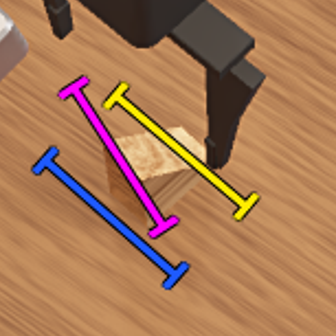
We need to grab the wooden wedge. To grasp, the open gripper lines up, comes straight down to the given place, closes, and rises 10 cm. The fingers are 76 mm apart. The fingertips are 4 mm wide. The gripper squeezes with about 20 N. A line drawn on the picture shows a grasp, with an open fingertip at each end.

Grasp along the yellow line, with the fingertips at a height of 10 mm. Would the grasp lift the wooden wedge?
Yes
